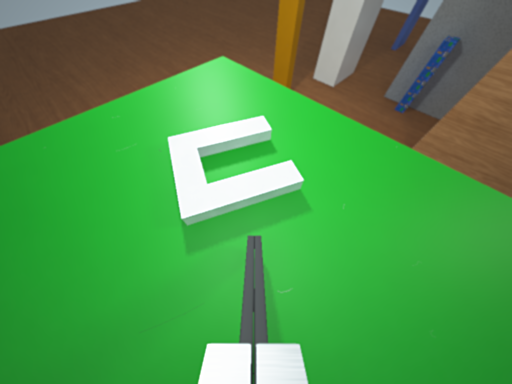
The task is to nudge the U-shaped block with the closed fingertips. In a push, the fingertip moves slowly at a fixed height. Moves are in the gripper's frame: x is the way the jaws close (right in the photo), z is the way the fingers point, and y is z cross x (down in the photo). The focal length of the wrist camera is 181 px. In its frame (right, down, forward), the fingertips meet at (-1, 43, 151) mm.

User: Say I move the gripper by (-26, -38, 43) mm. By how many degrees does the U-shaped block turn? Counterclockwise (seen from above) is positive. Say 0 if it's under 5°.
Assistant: 0
